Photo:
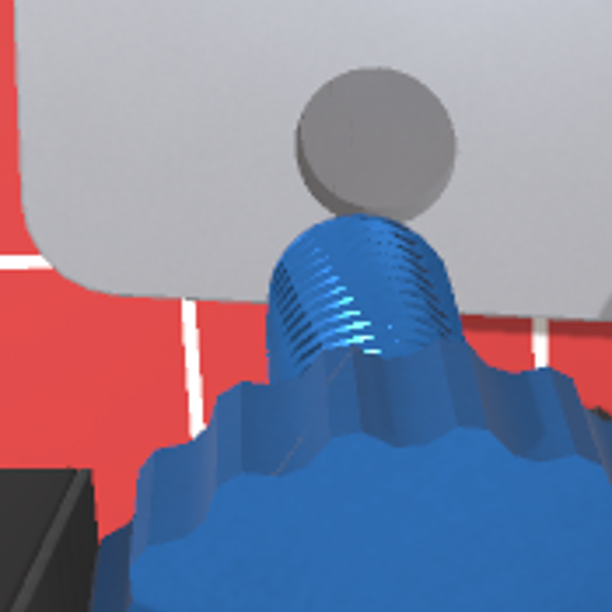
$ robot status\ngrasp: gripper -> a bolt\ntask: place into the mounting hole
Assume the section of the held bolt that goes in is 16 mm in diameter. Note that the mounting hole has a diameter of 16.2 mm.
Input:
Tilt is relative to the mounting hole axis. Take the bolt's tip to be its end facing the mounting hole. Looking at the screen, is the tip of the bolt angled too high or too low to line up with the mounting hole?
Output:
Too high
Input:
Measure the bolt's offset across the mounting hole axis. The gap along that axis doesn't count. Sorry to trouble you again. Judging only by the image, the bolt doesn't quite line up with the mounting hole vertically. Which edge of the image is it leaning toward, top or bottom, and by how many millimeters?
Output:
Bottom, 3.8 mm
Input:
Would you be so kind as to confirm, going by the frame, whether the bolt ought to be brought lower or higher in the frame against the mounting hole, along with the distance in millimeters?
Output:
Higher, 3.8 mm
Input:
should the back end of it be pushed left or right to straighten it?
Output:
left
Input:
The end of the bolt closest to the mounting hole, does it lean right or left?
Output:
It leans left.
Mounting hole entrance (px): (375, 148)
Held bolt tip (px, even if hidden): (358, 298)
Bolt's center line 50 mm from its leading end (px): (399, 590)
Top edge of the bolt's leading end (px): (356, 217)
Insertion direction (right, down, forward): [0.00, -0.42, 0.91]
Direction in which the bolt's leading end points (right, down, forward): [-0.11, -0.48, 0.87]
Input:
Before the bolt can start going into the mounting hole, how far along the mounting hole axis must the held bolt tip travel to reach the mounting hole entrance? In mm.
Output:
Hard to tell from nearly end-on: probably 27 to 50 mm. A look from the side would settle it.
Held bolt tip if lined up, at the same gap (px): (353, 255)
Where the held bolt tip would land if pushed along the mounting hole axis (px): (380, 185)
